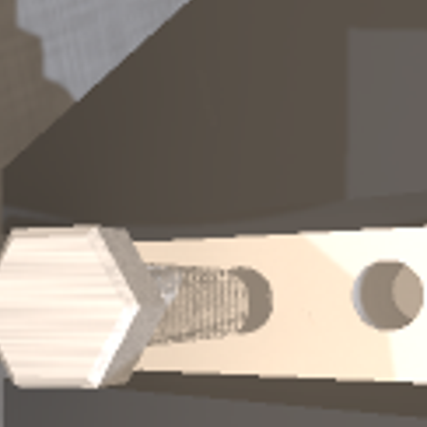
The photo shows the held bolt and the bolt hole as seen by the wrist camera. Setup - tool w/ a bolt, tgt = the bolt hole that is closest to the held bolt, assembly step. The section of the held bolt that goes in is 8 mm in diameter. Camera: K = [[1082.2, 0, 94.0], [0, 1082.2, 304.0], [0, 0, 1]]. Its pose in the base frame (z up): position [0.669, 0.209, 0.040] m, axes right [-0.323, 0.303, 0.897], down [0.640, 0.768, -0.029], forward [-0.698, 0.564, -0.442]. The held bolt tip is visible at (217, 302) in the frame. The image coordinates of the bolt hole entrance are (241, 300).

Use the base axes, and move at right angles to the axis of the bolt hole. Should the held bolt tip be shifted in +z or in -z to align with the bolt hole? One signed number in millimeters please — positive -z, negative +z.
0.9
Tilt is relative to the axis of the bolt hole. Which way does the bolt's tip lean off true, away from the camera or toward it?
Away
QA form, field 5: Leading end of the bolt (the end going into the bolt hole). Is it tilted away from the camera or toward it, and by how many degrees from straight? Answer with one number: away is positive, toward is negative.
2°
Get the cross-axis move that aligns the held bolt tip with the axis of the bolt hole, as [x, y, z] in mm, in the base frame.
[0.0, 0.0, -0.9]
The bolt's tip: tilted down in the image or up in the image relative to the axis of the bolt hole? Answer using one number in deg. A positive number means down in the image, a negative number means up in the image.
1
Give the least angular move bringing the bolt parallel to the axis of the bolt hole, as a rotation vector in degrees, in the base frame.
[1, 2, 1]
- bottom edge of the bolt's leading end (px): (220, 336)
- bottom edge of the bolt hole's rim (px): (244, 333)
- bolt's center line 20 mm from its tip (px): (153, 304)
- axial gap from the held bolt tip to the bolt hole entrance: 11.3 mm
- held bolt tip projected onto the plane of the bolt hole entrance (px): (248, 299)
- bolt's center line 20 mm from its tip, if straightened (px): (147, 309)
